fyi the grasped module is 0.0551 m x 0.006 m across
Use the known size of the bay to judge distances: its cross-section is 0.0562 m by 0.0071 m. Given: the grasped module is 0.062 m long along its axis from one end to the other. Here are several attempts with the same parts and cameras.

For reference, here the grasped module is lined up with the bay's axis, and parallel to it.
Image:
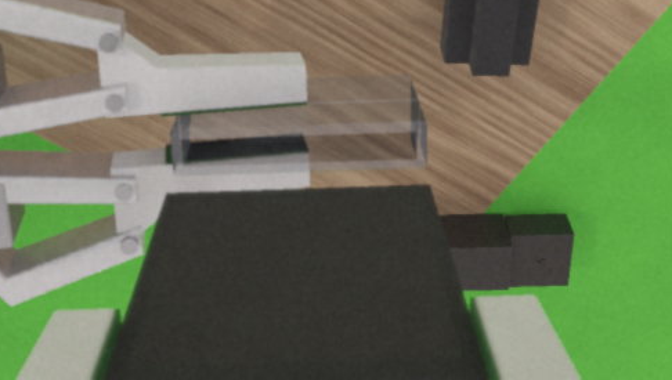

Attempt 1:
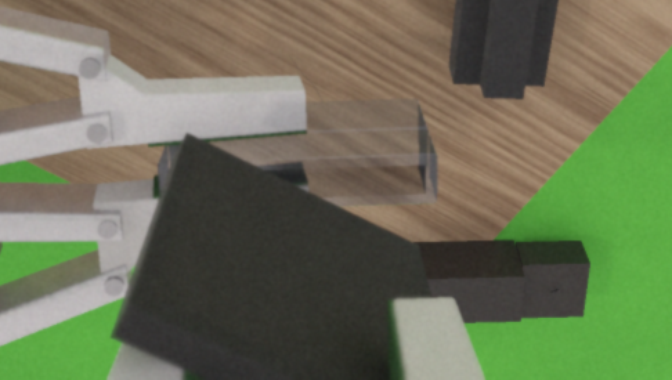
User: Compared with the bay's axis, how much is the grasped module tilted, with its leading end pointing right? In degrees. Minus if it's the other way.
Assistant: 0
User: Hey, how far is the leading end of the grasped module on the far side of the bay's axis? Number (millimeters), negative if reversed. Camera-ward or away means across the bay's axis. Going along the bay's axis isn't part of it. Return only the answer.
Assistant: 0
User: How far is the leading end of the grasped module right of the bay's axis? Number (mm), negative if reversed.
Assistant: 0
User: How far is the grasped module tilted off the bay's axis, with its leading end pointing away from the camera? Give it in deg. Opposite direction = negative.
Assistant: 0
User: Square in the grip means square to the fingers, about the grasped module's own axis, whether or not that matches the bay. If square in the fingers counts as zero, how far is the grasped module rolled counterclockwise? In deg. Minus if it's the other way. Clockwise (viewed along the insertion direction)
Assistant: -30
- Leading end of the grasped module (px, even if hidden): [298, 200]
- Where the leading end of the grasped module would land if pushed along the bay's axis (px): [298, 182]
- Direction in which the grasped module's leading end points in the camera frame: [-0.01, -0.29, 0.96]

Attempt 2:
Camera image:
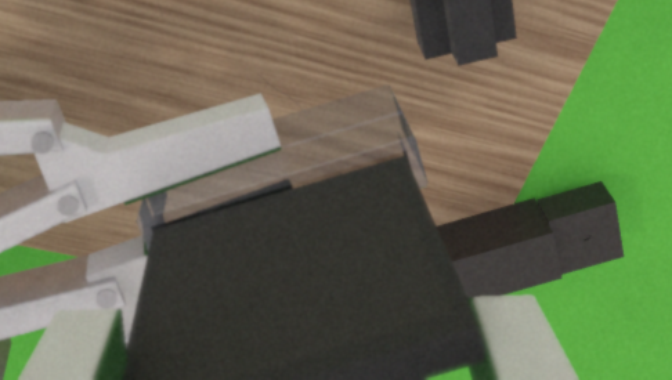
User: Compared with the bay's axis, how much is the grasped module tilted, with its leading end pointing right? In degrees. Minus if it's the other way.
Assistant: 0
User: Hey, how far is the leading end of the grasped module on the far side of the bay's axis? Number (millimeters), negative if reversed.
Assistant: 0
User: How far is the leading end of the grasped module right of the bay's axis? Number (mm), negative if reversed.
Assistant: 0
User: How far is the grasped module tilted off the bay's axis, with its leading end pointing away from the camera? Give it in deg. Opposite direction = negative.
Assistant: 0
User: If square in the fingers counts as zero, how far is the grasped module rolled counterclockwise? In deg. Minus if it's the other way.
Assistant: +14
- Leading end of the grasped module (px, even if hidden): [283, 203]
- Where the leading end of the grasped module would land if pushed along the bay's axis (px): [283, 202]
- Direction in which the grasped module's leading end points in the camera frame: [-0.07, -0.27, 0.96]

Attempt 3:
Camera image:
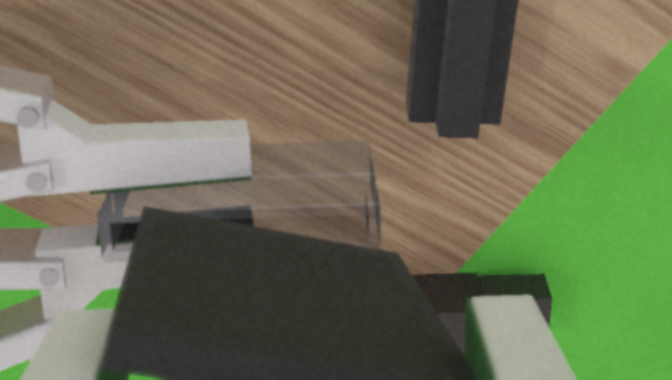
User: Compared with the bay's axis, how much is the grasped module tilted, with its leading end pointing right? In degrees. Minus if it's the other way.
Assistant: -5
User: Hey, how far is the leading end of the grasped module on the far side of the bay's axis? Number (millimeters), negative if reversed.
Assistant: -1
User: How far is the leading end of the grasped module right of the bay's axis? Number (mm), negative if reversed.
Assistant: +7
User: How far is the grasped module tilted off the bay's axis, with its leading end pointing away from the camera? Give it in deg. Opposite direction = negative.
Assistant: +12
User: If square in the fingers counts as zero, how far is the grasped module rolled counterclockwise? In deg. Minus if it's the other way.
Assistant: -15
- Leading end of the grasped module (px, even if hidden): [270, 242]
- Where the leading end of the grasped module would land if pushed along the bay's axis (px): [271, 231]
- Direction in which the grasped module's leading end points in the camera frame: [-0.11, -0.09, 0.99]

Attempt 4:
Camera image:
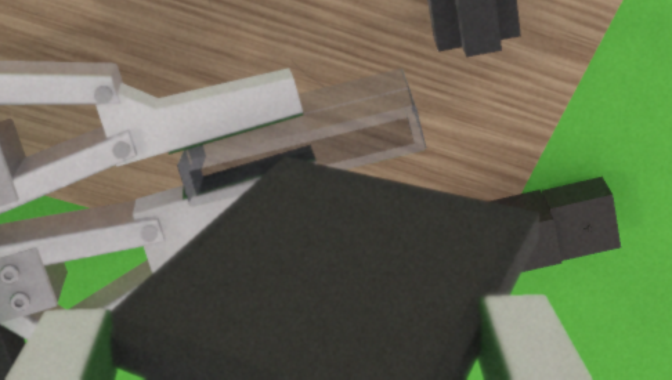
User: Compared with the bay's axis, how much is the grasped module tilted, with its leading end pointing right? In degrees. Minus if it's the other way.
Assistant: +29
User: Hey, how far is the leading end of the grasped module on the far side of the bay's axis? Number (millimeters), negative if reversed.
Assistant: -5
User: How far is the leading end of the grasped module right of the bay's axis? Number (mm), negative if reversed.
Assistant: +22
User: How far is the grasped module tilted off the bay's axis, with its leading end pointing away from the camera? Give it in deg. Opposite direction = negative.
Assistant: -7
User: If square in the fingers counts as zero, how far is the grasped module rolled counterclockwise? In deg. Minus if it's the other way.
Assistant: +2
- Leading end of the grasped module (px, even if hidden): [404, 193]
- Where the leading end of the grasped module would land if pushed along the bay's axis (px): [389, 129]
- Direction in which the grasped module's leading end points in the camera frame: [0.48, -0.34, 0.81]

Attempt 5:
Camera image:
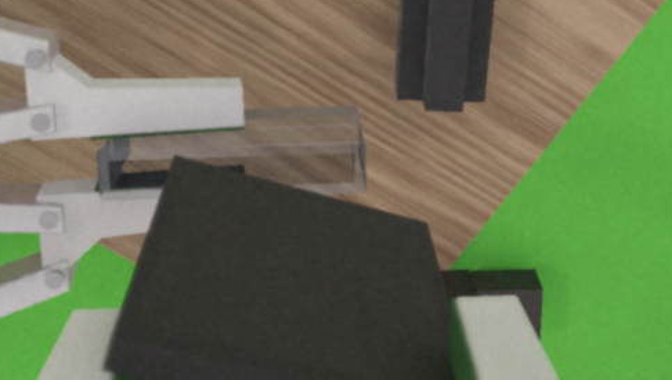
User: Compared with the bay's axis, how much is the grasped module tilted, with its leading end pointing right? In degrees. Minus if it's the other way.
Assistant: -2
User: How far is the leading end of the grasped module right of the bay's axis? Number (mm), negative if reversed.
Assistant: +15
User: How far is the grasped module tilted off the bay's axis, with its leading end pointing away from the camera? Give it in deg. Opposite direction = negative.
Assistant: -7
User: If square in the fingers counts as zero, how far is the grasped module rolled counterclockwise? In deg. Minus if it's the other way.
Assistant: -18
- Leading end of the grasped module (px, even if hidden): [298, 200]
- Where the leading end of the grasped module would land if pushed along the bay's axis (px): [299, 176]
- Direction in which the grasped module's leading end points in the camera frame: [-0.01, -0.29, 0.96]
